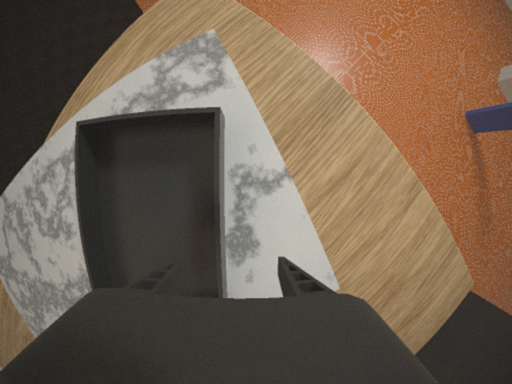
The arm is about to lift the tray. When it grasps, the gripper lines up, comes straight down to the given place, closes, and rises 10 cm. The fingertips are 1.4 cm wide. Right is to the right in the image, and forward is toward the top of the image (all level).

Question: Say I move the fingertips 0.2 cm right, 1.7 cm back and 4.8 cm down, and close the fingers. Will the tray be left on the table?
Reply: No
